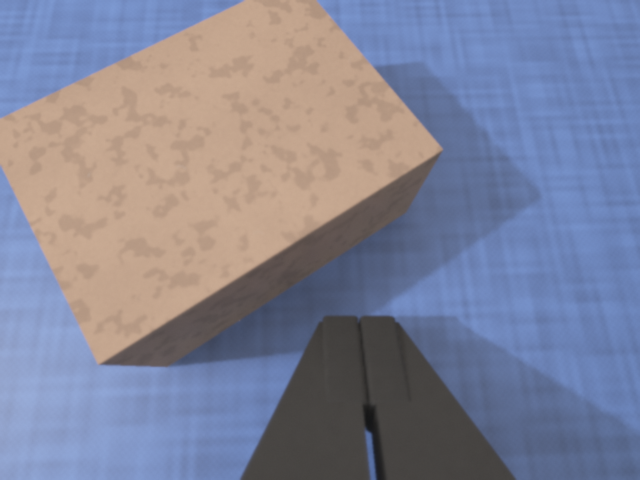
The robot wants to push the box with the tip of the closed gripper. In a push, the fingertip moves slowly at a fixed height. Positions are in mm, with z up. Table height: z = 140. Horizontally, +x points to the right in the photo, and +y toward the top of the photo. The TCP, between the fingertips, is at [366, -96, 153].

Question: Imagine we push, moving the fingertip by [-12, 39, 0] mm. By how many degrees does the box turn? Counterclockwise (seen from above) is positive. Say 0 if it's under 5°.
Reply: 24

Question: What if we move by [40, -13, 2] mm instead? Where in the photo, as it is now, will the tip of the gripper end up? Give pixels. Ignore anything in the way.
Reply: [547, 391]

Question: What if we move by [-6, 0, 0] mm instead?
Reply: [332, 330]
